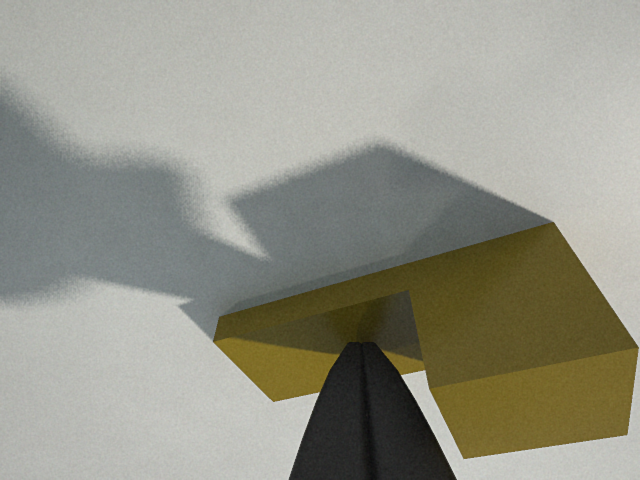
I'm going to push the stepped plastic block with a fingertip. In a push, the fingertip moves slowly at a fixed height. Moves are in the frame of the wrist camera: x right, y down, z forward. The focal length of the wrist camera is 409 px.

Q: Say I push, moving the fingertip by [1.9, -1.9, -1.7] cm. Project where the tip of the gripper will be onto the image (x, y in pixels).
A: [436, 300]

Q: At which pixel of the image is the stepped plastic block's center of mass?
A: [449, 342]

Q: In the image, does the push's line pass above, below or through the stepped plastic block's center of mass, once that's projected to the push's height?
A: Above it

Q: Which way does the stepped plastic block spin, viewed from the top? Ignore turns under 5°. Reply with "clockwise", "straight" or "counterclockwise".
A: clockwise

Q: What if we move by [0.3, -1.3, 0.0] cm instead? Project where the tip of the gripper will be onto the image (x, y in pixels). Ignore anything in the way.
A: [370, 312]
